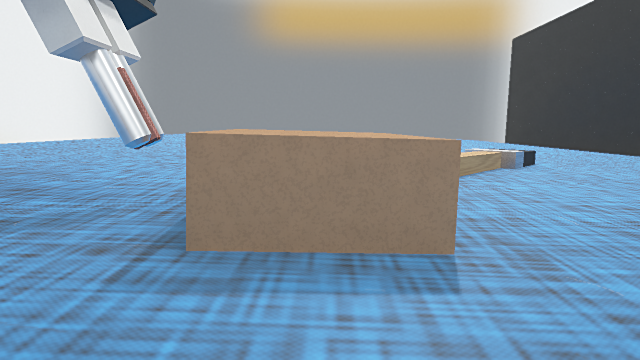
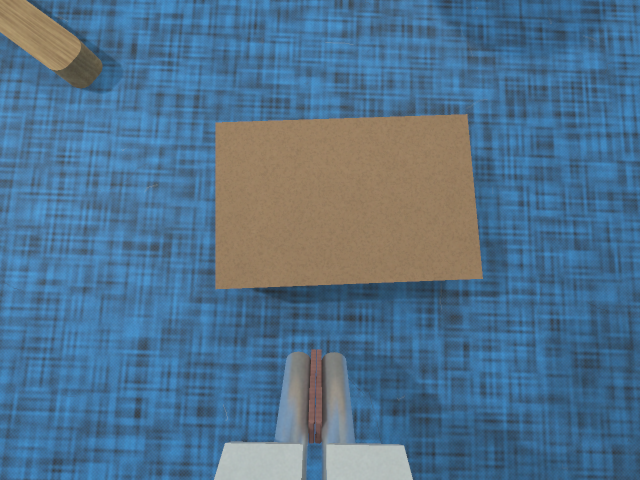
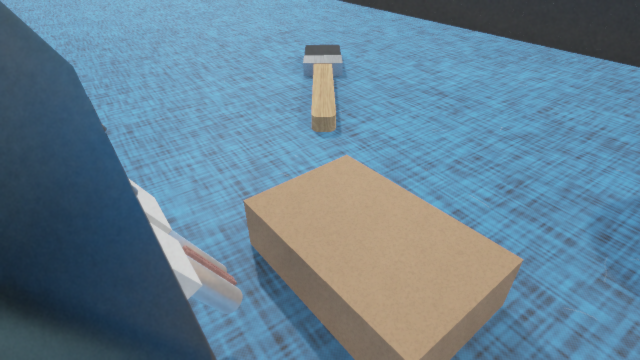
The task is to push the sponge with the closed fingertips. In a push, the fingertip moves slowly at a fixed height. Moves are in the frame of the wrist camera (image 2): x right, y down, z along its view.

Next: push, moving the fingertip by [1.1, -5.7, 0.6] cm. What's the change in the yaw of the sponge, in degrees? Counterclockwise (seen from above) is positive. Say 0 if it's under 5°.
0
